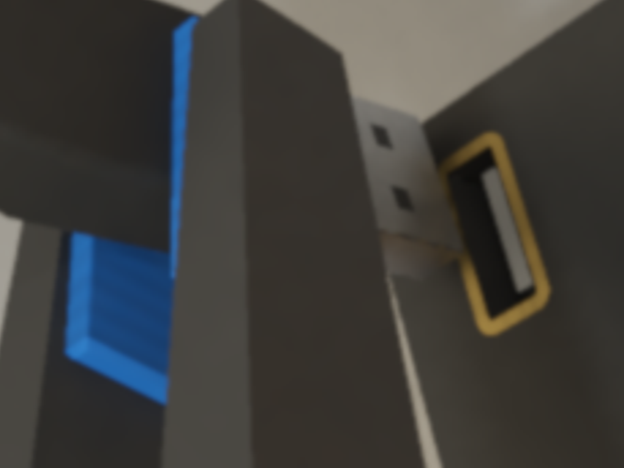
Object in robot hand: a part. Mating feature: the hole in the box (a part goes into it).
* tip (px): (420, 197)
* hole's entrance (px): (490, 232)
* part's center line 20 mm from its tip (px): (229, 143)
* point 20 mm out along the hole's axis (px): (293, 183)
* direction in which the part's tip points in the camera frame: [0.72, 0.23, 0.65]
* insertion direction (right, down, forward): [0.75, 0.22, 0.63]
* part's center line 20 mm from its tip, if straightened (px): (222, 145)
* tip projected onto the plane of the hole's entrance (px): (435, 200)

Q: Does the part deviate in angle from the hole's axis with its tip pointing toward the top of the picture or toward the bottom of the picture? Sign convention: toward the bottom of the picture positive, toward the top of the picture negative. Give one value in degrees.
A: +1

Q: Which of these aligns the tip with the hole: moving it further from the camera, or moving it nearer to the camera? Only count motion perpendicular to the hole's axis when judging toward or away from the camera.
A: nearer

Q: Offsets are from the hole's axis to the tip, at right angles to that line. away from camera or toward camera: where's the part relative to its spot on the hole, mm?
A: away from camera, 6.0 mm

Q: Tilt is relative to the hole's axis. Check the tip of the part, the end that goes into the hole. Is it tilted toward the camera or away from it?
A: Away from it

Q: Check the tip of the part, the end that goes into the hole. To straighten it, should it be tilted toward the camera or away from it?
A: Toward the camera

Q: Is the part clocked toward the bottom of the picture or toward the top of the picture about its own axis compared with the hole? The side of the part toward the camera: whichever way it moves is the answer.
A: up
